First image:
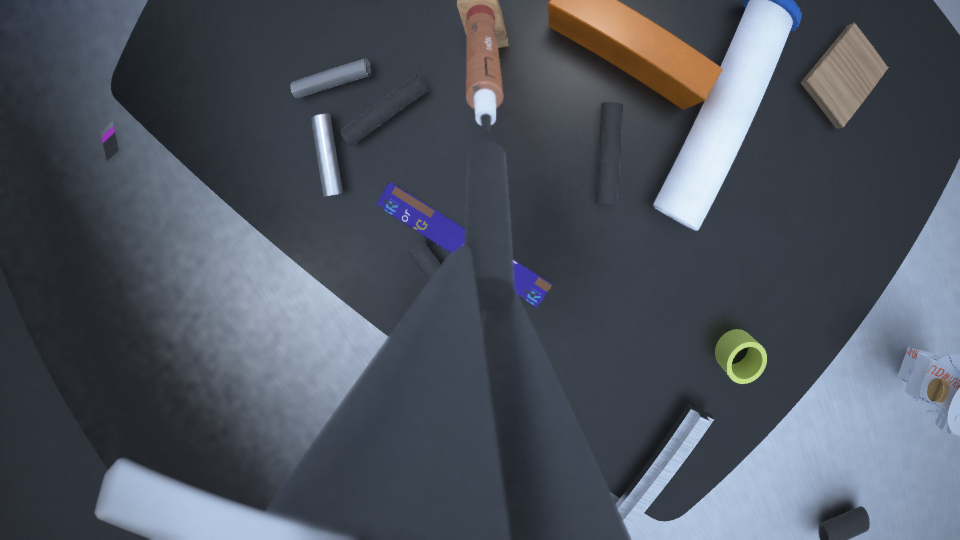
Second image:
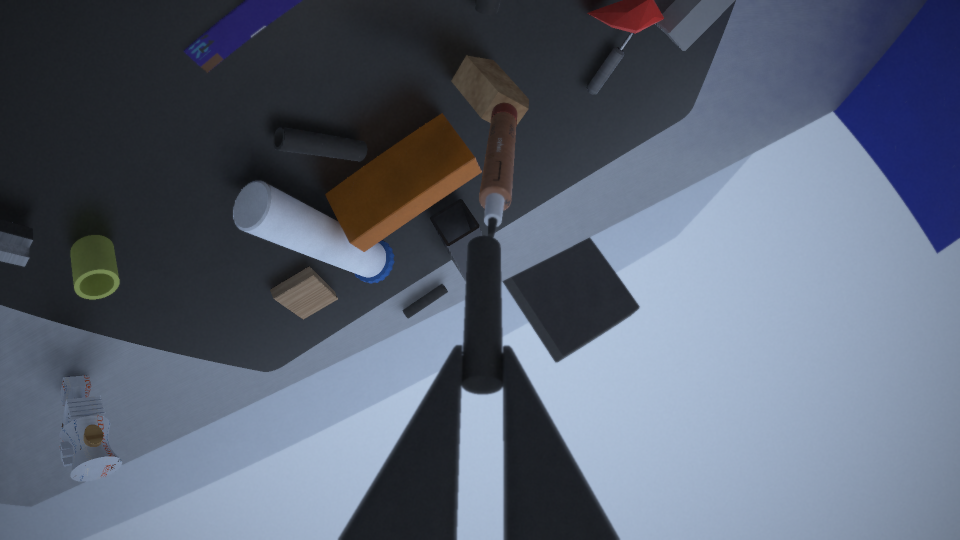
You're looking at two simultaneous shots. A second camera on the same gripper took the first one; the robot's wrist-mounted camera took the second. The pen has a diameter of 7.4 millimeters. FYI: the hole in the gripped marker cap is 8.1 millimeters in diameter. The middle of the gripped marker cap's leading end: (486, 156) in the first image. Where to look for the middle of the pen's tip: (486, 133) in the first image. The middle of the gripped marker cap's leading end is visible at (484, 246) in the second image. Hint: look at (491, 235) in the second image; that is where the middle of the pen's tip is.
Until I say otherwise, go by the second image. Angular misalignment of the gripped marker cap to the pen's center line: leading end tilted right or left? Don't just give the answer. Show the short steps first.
Leading end at (484, 246)
50 mm back along its center line: (482, 376)
If it were straight, that would be at (468, 371)
The difference has a component of 14.6 px right
At about 3.59 px/mm, that's 14.6 / 3.59 = 4.1 mm
Its back end leans asin(4.1 / 50) = 5° that way, so its leading end points left
Final answer: left
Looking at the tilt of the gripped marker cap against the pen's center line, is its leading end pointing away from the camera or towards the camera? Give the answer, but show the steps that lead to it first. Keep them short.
If it were straight, the gripped marker cap would be seen about 44° from end-on
It's seen about 46° from end-on
Its back end leans 46 - 44 = 2° away from the camera, so its leading end points towards the camera
Final answer: towards
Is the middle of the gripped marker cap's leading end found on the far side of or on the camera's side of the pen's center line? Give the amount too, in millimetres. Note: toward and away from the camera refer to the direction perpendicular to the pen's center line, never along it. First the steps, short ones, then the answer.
The second image: leading end at (484, 246), pen at (491, 235)
The first image: leading end at (486, 156), pen at (486, 133)
Let g be the gap along the axis, d the offset away from the second image's camera, and s the offset to the right in the second image
s ≈ -2.0 mm
In the second image it looks 4.1 mm out along the axis: 0.67 g + 0.74 d + 0.01 s = 4.1
In the first image it looks 7.0 mm out along the axis: 0.6 g - 0.47 d - 0.65 s = 7.0
Solving: g = 8.1 mm, d = -1.8 mm
Final answer: camera's side, 1.8 mm
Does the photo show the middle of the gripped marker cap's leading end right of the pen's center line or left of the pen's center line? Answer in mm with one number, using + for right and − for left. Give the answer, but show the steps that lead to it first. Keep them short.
Leading end at (484, 246), pen at (491, 235)
Gap along the axis ≈ 8.2 mm
Pushed straight on, it lands at (486, 231)
Its miss has a component of 5.5 px left
Scale that way ≈ 2.79 px/mm
Offset = 5.5 / 2.79 = 2.0 mm
Final answer: -2.0
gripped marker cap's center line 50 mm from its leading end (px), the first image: (488, 283)
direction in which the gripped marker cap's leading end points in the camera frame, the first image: [0.00, -0.74, 0.67]
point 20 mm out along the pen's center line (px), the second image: (486, 276)
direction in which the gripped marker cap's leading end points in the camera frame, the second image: [0.01, -0.76, 0.66]
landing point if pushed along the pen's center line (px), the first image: (485, 140)
